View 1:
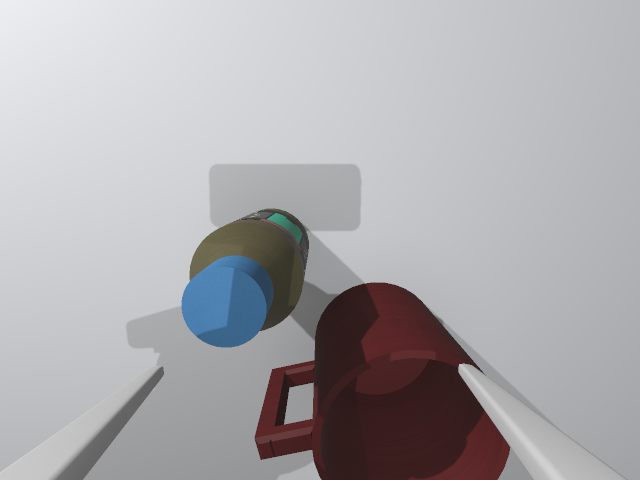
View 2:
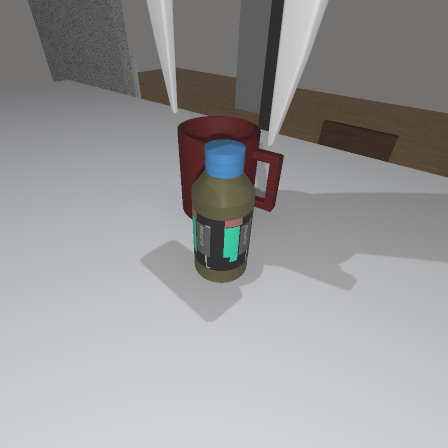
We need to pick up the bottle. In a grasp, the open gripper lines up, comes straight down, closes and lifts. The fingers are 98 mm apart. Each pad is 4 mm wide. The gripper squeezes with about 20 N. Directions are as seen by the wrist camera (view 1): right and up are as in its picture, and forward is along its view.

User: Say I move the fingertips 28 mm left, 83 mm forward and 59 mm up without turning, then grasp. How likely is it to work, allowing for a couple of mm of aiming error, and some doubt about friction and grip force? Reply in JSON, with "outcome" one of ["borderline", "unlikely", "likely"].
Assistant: {"outcome": "unlikely"}

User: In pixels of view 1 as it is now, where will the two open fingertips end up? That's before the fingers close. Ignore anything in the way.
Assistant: (182, 213) and (351, 212)

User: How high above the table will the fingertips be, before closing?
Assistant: 23 mm
